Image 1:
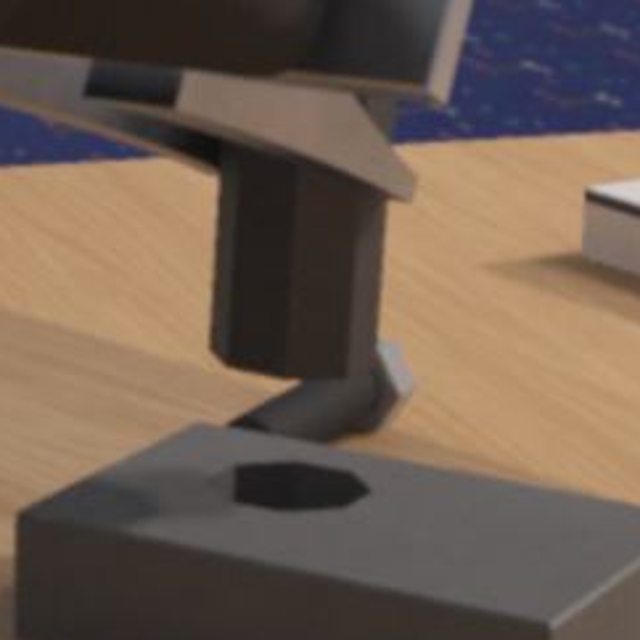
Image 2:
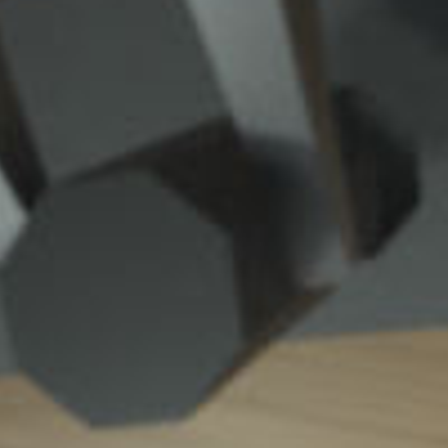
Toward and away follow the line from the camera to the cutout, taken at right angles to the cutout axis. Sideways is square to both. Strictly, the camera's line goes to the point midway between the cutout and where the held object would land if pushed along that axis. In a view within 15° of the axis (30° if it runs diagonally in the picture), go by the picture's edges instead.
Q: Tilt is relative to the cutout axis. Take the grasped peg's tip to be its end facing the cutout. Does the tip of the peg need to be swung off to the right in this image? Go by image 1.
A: Yes.
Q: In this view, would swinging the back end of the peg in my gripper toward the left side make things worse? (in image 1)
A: No
